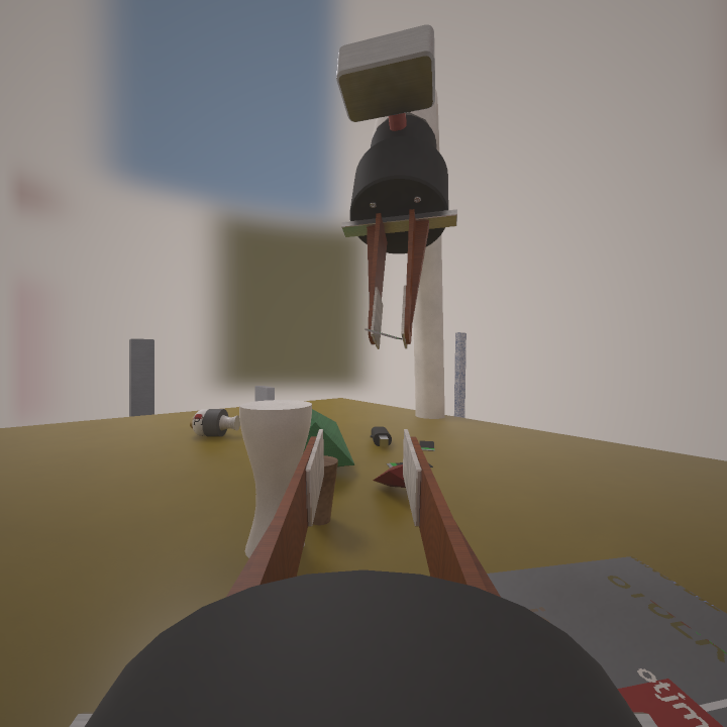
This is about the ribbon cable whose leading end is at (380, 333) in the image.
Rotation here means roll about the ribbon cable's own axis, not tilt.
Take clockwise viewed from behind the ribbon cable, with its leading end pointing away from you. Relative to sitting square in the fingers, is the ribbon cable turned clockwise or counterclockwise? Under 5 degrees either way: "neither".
counterclockwise
